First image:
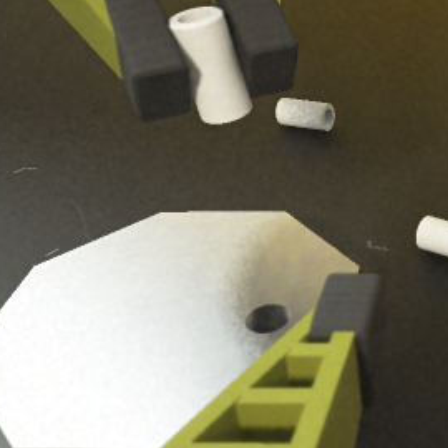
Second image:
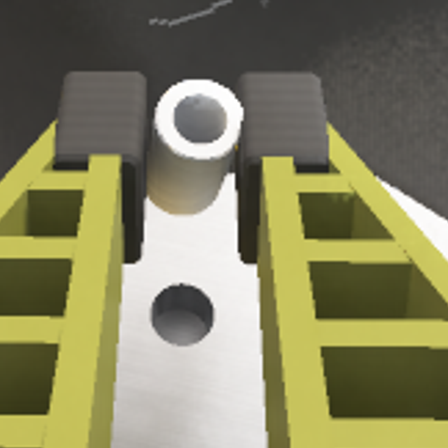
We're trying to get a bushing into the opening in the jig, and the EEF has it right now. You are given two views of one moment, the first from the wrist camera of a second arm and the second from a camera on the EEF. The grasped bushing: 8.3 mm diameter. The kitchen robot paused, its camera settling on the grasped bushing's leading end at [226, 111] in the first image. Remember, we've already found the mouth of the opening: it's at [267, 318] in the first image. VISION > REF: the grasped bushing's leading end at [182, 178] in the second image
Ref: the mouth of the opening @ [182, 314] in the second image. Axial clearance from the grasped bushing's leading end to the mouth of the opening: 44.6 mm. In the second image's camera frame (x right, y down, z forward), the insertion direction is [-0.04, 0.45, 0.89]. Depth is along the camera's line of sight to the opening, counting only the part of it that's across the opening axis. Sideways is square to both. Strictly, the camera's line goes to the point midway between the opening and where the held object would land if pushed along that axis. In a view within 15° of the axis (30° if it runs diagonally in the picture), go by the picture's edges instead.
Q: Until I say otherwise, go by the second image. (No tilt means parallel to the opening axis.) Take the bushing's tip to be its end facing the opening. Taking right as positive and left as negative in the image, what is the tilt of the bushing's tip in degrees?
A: -4°

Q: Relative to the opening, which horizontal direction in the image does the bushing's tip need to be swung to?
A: Right

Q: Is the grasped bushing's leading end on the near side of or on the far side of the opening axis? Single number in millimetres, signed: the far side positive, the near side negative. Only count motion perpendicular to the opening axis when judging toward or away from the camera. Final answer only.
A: 1.2

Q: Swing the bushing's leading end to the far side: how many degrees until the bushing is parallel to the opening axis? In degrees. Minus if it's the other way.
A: -2

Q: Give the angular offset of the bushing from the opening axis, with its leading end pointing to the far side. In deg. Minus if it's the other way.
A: 2
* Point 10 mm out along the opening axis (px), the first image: [256, 278]
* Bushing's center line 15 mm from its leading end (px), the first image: [196, 22]
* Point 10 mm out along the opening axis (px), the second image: [186, 292]
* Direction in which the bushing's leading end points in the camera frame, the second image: [-0.10, 0.42, 0.90]
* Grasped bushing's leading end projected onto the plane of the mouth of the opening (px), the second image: [166, 303]
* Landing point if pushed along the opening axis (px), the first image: [280, 318]

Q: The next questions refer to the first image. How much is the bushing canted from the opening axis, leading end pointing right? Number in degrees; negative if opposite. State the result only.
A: 4
